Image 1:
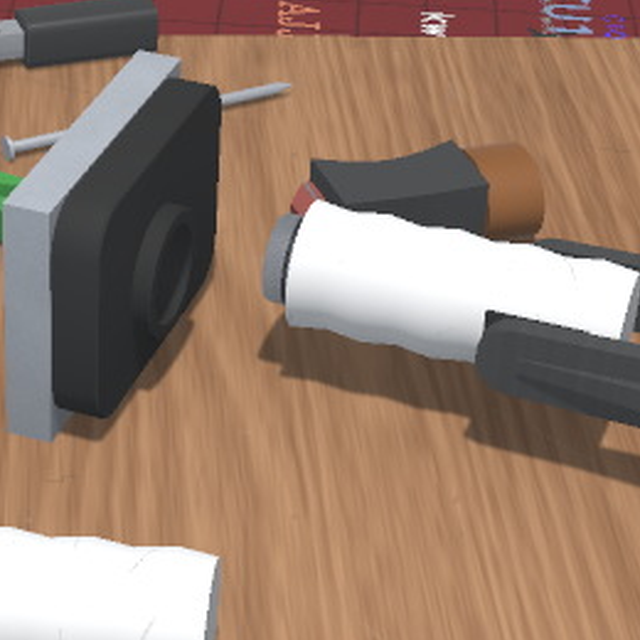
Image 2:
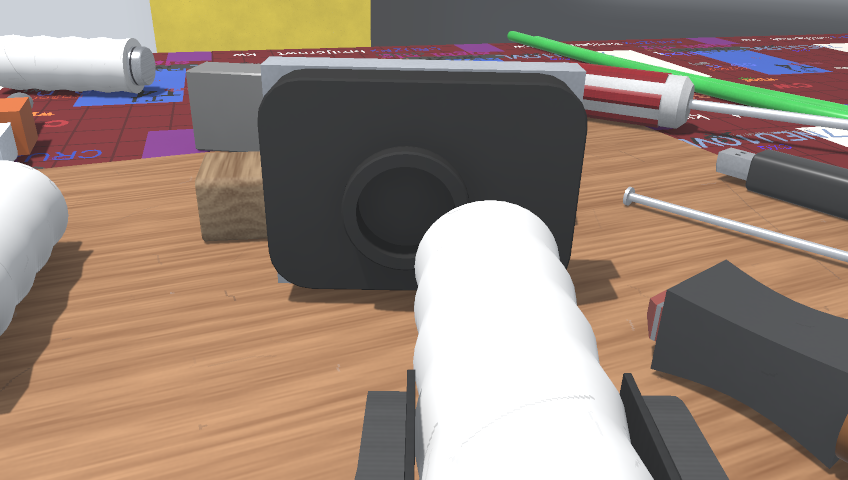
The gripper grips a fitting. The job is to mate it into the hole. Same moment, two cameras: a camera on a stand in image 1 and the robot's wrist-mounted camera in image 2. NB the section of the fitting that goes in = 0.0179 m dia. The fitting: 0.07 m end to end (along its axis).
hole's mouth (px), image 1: (174, 274)
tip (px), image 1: (275, 256)
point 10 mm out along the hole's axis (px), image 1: (222, 285)
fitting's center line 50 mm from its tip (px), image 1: (522, 311)
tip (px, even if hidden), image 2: (483, 251)
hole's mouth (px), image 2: (405, 214)
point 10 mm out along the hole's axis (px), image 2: (404, 234)
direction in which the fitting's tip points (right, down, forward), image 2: [0.00, -0.44, 0.90]
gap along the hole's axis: 0.0159 m
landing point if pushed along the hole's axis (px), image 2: (477, 217)
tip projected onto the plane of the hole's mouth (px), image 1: (200, 240)
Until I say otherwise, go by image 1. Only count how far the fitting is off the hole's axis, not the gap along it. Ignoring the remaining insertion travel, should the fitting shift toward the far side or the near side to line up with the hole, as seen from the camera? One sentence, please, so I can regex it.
It should shift toward the near side.
